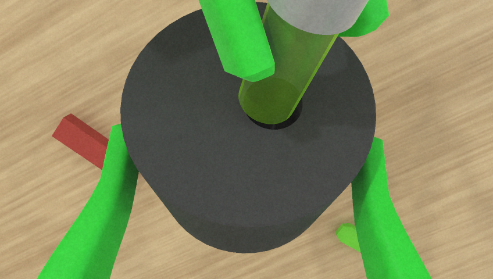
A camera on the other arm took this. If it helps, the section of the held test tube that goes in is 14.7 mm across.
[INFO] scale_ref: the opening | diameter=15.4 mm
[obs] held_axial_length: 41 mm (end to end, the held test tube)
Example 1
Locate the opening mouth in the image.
(273,102)

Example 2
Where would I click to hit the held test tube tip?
(265,101)

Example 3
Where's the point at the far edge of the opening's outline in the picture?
(276,77)

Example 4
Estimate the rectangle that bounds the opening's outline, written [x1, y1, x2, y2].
[243, 77, 302, 129]

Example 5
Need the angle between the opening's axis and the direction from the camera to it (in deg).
30°

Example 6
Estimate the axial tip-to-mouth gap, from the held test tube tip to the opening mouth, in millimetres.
1.5 mm

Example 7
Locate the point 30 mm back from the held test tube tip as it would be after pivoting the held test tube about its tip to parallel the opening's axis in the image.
(277,19)

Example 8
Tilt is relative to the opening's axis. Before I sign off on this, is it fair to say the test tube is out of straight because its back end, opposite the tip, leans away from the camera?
Yes

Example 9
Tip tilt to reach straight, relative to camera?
7° away from the camera.

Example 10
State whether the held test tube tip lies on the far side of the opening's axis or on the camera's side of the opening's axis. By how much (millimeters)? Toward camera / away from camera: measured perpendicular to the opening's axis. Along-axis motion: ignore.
Camera's side, 0.8 mm

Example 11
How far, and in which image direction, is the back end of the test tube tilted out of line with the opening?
10° to the right
